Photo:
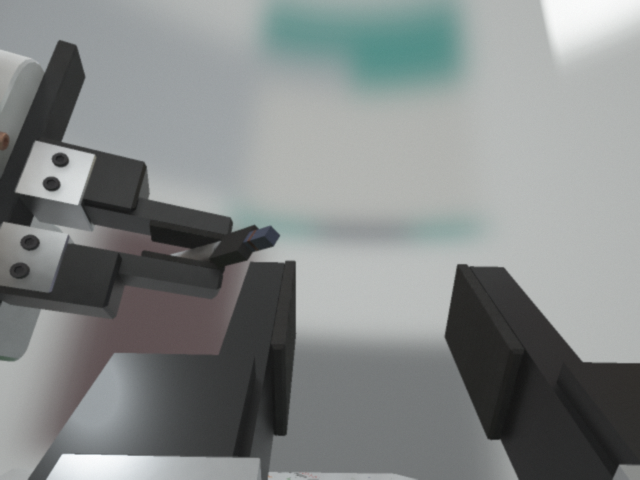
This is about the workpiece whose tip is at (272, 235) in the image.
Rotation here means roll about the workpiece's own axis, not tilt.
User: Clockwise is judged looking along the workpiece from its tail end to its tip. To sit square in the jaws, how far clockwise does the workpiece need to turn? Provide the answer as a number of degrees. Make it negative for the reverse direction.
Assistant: 24
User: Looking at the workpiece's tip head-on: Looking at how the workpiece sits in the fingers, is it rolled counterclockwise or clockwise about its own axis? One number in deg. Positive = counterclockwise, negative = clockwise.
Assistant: -24
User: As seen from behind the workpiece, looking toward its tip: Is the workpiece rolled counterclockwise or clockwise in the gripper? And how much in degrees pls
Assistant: Counterclockwise, 24°
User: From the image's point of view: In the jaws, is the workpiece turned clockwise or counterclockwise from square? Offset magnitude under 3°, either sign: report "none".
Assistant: Clockwise
